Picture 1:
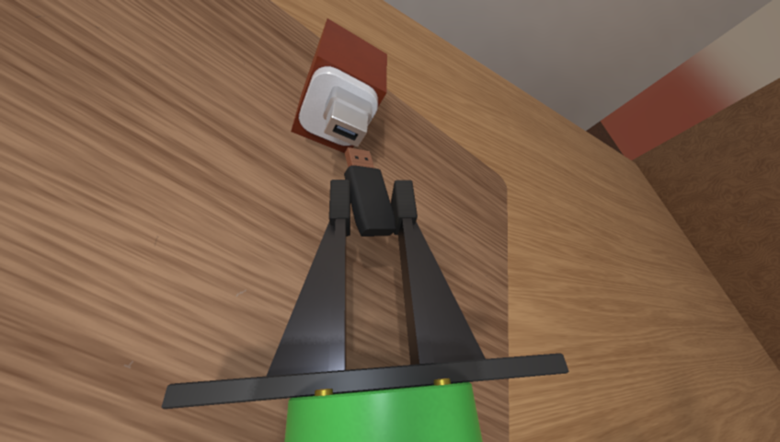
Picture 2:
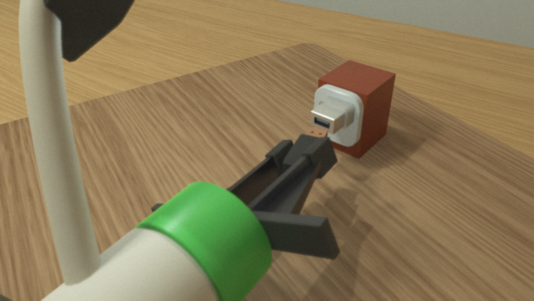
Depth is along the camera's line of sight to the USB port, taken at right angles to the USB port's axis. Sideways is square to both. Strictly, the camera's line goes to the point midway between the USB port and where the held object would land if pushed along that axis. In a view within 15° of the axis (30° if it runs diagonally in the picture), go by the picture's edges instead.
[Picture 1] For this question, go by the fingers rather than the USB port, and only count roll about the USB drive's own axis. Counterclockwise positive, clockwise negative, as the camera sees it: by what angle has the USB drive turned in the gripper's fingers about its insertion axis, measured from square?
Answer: -25°

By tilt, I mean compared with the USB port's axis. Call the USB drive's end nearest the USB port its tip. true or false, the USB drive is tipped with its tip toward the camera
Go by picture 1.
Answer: true

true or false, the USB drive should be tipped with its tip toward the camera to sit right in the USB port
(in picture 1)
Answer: false

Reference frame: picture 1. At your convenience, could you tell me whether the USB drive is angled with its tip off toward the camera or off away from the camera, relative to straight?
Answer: Toward

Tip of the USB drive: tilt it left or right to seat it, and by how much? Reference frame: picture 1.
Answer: Right by 16°

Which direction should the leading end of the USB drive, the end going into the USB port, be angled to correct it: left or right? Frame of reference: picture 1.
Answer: right

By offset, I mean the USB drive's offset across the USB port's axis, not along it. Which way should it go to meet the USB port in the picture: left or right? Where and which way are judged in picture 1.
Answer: Left

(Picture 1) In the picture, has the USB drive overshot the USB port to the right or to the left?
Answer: It has overshot to the right.
